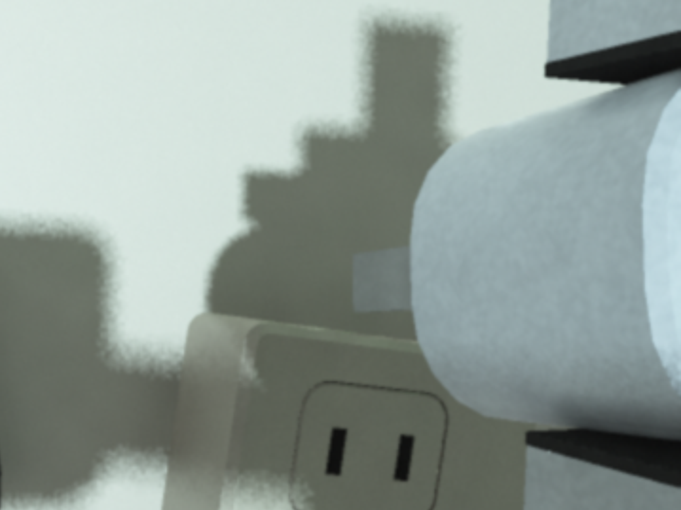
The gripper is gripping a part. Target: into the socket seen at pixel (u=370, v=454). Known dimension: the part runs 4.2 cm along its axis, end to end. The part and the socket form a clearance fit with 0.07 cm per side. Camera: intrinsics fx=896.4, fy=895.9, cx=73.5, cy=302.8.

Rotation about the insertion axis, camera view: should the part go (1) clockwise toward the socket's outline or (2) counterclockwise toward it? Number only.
1
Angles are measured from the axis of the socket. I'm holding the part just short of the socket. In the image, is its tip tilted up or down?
Down
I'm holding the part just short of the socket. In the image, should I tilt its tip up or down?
Up
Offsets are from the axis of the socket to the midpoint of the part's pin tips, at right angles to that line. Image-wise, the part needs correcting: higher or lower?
Lower
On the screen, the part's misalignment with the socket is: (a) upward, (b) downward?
(a) upward
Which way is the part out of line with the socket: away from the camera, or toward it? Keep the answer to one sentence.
It is out of line toward the camera.
